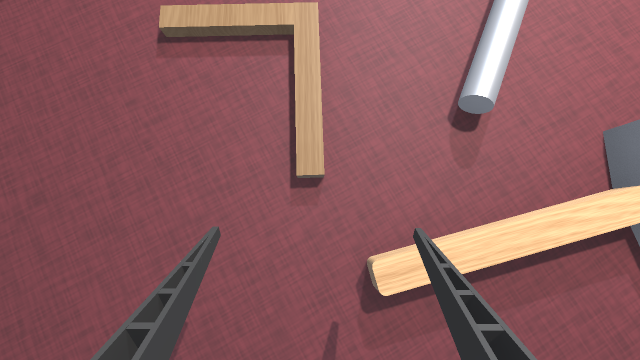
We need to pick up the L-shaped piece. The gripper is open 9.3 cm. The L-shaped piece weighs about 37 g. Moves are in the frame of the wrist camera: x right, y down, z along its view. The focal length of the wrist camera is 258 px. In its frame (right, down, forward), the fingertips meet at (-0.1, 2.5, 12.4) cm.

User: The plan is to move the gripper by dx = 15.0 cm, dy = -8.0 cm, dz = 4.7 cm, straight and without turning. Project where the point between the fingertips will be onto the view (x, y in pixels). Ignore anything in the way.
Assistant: (544, 95)

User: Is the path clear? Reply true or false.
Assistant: true

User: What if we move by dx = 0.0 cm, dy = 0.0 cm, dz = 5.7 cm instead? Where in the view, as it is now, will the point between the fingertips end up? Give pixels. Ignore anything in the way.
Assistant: (318, 215)

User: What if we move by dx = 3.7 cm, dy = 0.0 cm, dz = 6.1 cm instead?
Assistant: (369, 214)

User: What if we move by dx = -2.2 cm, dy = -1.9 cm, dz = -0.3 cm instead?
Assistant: (269, 193)

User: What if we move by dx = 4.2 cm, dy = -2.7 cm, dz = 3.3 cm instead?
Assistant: (386, 176)

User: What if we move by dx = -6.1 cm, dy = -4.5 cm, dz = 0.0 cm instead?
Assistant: (189, 138)

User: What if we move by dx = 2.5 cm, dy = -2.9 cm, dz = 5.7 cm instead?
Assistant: (353, 173)

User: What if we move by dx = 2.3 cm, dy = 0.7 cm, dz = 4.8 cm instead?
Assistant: (352, 227)

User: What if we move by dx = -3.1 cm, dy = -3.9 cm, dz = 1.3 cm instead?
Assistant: (258, 153)
